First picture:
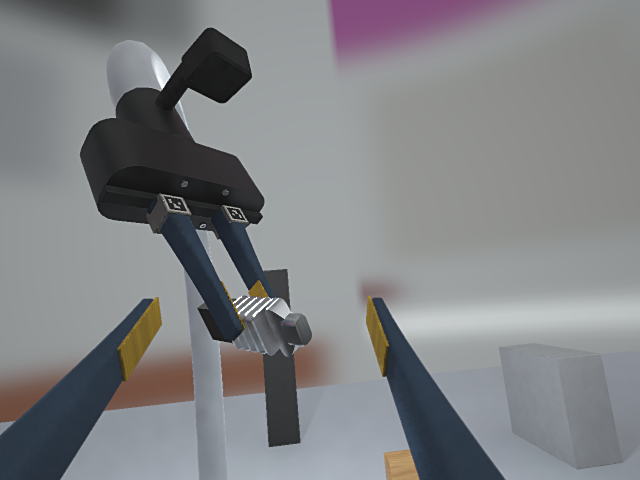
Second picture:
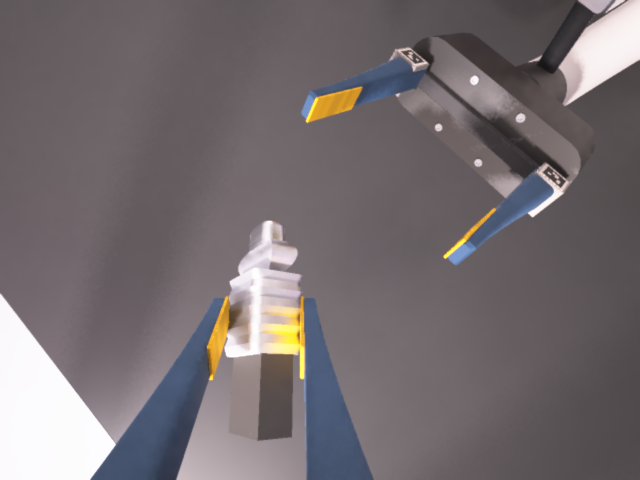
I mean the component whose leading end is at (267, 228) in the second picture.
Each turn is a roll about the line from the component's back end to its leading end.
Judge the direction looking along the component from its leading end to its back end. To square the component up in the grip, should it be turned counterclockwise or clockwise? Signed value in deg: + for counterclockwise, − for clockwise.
-31.0
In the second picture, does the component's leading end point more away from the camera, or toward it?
away
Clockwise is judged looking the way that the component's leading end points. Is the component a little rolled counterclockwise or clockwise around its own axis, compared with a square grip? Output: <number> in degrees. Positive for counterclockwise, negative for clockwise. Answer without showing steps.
-31.0
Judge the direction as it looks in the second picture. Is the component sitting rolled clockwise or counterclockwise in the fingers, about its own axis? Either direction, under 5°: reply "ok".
clockwise
